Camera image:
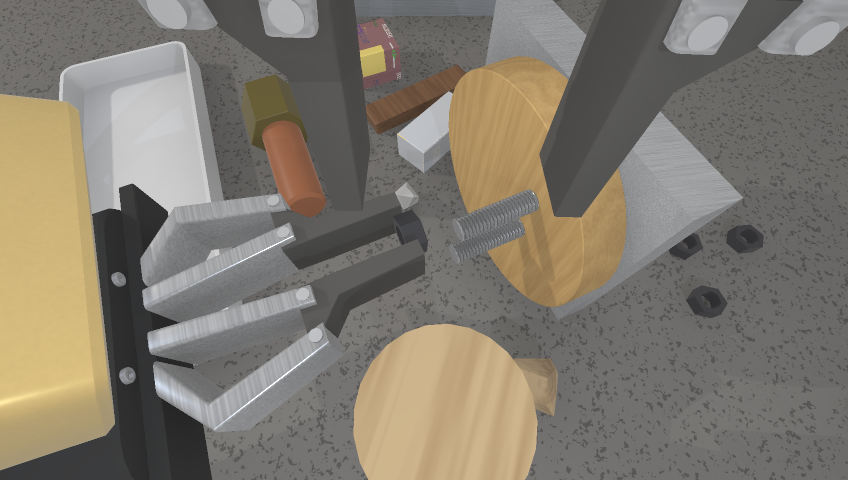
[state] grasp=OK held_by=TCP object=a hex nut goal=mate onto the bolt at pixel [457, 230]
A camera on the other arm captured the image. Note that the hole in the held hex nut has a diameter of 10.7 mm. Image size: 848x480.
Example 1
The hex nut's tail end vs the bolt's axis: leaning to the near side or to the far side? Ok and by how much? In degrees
2° to the near side
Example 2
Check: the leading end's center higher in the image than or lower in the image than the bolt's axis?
Higher
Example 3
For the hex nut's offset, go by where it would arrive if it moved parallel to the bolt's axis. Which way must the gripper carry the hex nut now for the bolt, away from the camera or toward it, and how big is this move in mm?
Toward the camera, 6.4 mm.
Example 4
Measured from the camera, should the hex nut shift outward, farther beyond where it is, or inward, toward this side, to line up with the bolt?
Inward
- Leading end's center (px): (419, 230)
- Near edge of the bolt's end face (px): (460, 229)
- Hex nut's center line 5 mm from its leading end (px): (408, 234)
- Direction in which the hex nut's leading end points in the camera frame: [0.91, -0.36, 0.20]
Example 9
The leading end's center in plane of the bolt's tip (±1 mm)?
No
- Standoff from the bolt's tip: 13.1 mm
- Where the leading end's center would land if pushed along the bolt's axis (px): (448, 218)
